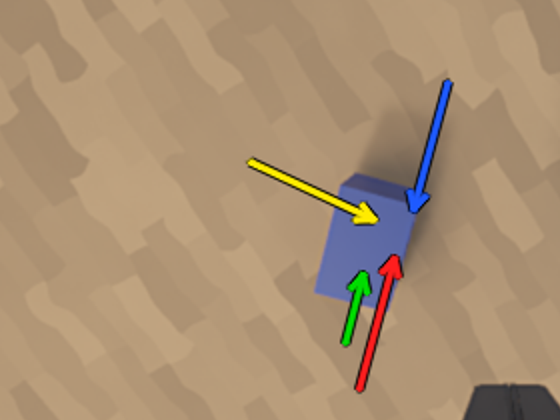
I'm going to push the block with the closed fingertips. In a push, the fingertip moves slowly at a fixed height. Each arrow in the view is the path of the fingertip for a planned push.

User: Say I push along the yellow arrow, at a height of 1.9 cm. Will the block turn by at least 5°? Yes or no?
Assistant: Yes
